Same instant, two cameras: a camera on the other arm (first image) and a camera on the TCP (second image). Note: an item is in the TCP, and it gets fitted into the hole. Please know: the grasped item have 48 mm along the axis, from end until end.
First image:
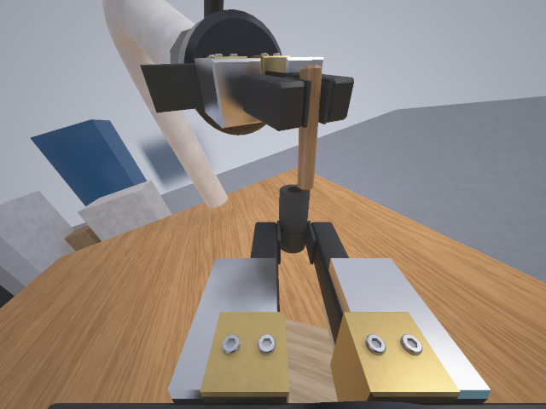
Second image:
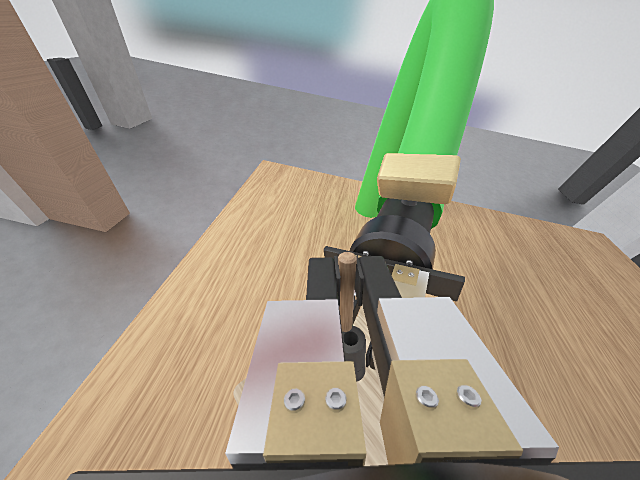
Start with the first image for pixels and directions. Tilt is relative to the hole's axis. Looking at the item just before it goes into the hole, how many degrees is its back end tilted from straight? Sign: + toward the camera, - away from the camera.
+5°
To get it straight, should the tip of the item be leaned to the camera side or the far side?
Lean it 5° to the camera side.
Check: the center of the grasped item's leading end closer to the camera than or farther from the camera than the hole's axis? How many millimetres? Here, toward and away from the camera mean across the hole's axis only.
closer, 3.0 mm
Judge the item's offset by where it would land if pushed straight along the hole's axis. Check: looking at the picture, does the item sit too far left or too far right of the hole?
Too far right
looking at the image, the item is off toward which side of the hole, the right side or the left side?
the right side
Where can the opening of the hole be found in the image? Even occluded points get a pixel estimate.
[294, 189]
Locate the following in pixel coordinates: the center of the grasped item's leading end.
[305, 187]
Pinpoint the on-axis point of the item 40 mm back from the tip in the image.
[310, 90]
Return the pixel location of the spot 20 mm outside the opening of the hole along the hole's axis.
[296, 148]
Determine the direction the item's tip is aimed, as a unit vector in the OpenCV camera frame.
[0.04, 0.85, 0.53]
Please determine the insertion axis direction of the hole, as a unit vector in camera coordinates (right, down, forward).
[0.00, 0.89, 0.45]
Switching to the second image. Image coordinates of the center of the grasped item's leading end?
[344, 326]
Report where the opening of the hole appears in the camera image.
[350, 338]
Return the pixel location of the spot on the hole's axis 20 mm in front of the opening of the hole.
[349, 315]
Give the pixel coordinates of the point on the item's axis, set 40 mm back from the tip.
[346, 269]
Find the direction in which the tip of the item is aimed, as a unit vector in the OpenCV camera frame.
[0.04, 0.83, 0.56]
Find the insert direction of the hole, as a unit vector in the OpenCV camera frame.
[0.12, 0.79, 0.60]
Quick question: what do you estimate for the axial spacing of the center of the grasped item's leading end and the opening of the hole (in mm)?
2.5 mm
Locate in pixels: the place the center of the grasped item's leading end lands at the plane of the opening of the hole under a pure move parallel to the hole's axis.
[345, 329]
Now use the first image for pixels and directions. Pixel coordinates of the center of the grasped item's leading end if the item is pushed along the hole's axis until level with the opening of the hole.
[305, 192]
